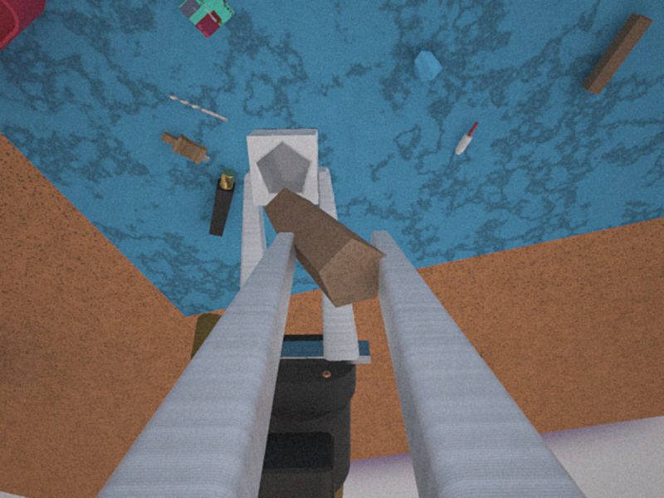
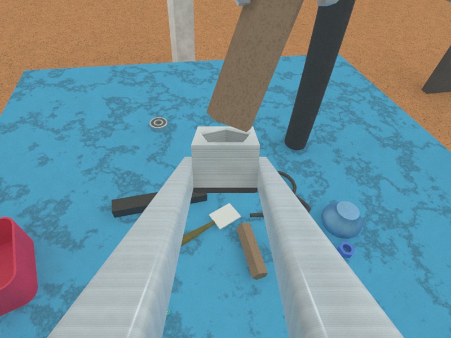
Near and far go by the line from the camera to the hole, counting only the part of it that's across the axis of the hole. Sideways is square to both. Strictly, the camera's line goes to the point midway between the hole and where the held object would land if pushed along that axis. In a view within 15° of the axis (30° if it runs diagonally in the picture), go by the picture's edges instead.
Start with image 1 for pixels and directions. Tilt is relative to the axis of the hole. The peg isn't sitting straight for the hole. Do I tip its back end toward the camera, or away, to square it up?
Away

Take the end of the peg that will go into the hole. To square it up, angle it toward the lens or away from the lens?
Toward the lens

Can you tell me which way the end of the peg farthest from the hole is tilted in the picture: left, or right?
Right

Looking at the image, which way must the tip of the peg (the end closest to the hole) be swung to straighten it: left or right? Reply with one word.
right

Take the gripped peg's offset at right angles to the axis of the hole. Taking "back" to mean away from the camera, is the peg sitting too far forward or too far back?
too far back

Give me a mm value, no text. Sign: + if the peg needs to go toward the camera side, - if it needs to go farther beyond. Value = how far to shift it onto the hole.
13.8

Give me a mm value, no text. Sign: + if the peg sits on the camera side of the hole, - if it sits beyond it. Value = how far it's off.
-13.8

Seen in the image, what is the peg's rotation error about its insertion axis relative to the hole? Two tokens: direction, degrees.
anticlockwise 3

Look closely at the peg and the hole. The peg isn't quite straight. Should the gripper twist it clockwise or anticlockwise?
clockwise

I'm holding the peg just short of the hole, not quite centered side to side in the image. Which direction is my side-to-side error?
Rightward.
